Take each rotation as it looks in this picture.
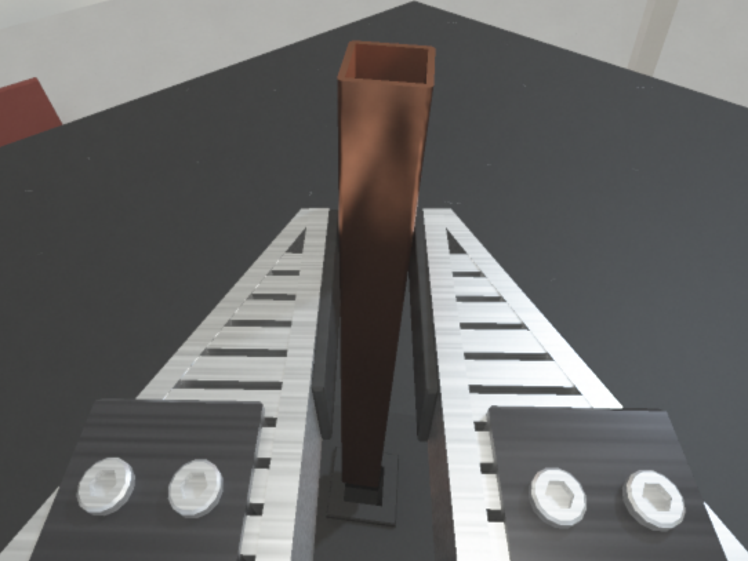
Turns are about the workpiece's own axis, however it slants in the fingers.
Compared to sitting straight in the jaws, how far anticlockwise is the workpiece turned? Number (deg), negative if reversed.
-6
